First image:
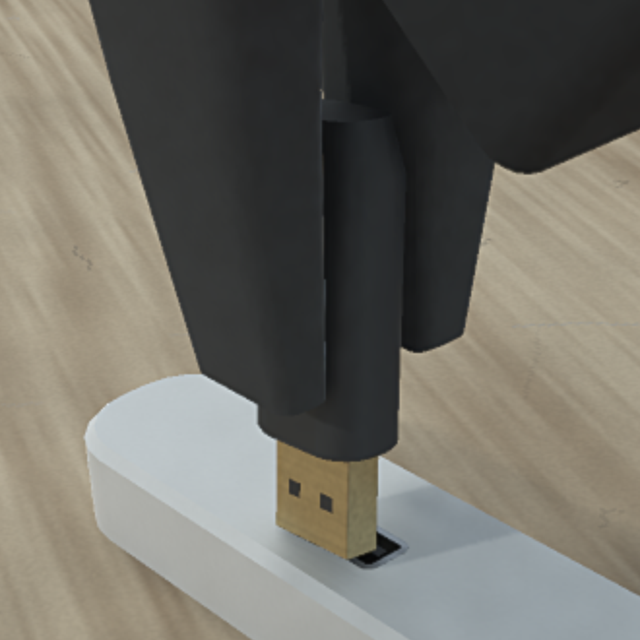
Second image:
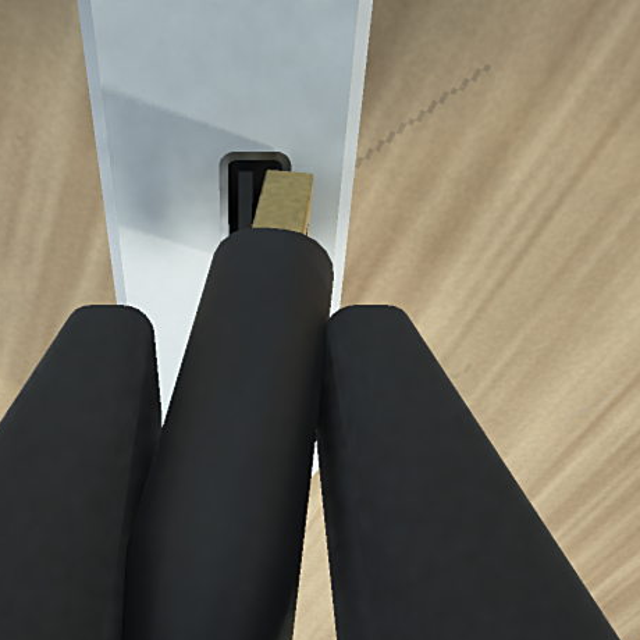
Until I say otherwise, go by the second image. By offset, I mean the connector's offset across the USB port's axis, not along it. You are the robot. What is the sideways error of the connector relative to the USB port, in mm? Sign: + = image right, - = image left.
+3 mm
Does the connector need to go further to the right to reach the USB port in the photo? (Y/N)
N
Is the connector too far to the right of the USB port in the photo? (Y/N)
Y
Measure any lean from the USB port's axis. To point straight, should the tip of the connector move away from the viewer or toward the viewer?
away
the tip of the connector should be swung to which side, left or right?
left
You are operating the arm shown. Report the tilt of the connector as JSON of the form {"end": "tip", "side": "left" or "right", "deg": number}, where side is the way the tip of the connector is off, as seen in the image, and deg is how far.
{"end": "tip", "side": "right", "deg": 9}
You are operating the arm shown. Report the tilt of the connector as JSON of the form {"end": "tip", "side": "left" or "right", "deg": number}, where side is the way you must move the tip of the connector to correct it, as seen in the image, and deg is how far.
{"end": "tip", "side": "left", "deg": 9}
